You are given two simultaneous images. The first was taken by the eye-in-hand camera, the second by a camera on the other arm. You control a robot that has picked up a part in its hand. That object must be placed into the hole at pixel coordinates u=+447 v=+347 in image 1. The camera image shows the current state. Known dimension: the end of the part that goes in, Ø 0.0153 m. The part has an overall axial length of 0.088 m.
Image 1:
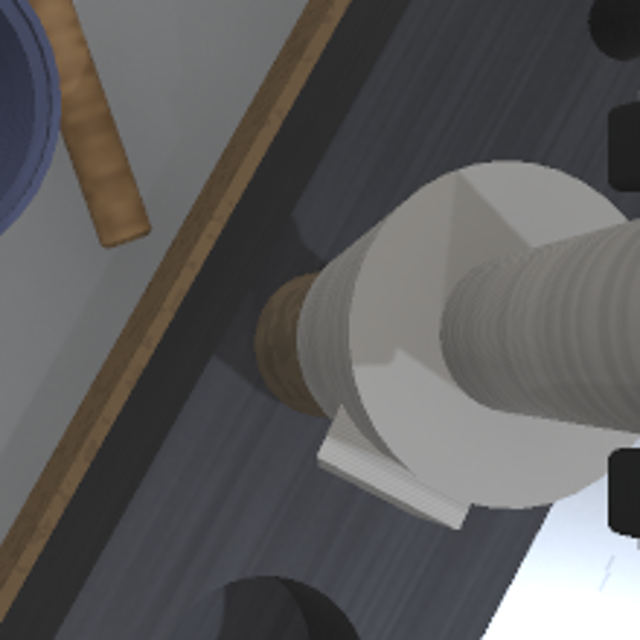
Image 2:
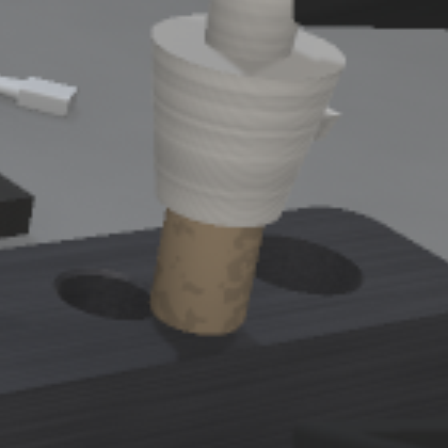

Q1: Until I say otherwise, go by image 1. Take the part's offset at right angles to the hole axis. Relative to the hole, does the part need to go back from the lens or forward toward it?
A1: Back from the lens, 15 mm.

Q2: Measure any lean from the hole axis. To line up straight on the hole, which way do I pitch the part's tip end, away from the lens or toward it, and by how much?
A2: Away from the lens, 1.8°
